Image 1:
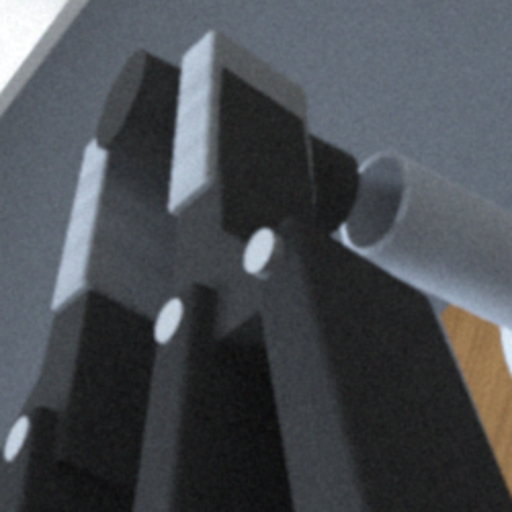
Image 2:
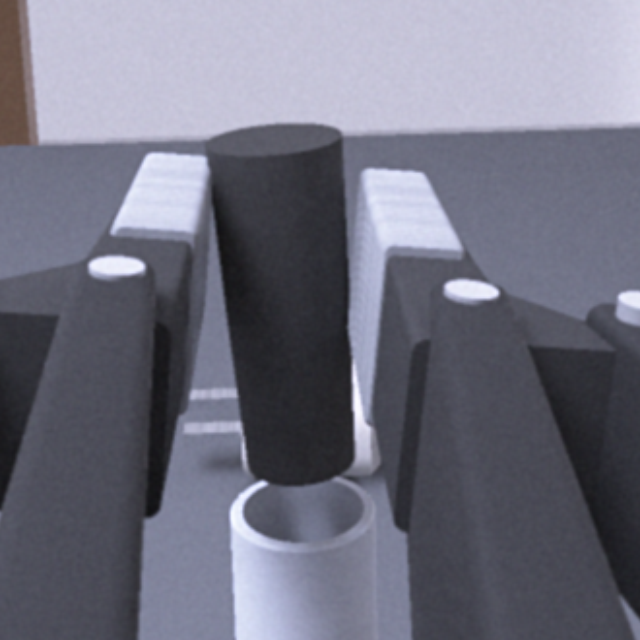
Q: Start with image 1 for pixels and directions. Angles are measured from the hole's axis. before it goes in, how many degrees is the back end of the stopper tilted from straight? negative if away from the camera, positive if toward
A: -2°
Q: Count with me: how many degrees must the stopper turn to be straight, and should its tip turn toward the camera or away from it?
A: 2 degrees, away from the camera.
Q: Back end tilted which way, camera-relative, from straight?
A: Away from the camera.
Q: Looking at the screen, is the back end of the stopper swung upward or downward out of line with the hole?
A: downward
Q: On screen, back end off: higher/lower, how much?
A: Lower, 2°
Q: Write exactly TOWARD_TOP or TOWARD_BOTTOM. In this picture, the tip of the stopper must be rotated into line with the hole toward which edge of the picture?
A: TOWARD_BOTTOM
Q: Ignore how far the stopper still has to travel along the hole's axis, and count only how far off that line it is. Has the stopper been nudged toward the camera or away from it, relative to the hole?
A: Toward it
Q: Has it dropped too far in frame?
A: Yes
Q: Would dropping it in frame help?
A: No
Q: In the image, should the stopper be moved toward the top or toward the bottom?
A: Top
